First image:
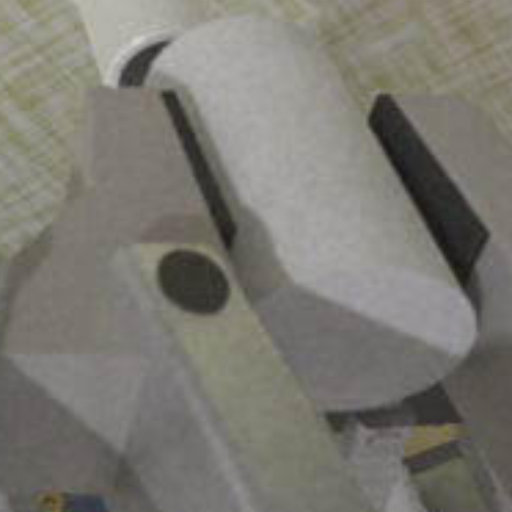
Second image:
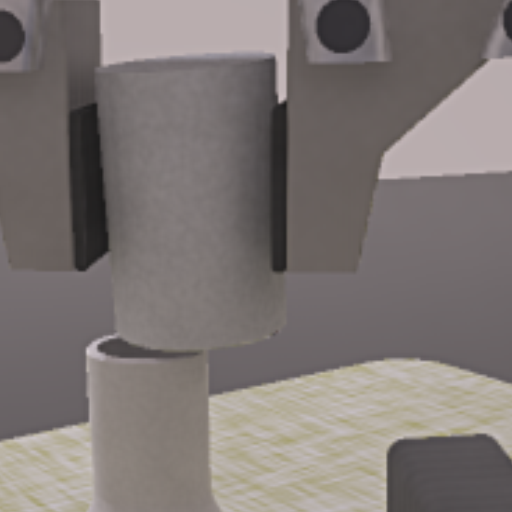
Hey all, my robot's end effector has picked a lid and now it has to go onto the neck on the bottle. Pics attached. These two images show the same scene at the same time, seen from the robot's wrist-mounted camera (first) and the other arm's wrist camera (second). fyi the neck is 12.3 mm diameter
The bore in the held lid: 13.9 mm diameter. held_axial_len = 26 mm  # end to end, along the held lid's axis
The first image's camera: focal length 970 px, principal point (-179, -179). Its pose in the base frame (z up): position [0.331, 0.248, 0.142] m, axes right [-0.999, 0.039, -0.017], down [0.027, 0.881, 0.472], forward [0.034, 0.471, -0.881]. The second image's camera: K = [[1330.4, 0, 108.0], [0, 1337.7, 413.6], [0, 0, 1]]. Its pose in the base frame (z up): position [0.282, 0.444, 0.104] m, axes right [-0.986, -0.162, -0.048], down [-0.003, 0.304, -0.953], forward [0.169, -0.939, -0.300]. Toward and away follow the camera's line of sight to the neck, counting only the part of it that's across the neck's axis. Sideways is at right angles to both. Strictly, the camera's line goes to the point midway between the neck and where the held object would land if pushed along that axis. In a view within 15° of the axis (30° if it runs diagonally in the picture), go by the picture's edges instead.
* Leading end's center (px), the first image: (235, 82)
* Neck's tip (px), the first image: (170, 79)
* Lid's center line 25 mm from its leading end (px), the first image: (345, 334)
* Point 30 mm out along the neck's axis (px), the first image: (298, 382)
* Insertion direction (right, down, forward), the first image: [0.02, -0.47, 0.88]
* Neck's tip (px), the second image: (146, 345)
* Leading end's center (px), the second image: (201, 327)
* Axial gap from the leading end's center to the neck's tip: 1.6 mm
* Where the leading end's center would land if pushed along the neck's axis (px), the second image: (201, 342)
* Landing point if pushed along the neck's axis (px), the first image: (229, 70)
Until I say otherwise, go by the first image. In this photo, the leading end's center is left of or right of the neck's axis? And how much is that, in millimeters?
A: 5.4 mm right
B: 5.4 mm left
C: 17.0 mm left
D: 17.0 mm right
A
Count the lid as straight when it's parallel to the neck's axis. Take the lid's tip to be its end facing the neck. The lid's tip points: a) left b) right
b
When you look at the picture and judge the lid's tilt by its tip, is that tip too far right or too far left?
The tip is too far right.
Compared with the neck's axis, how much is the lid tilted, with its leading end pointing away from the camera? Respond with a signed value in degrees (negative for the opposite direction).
-1
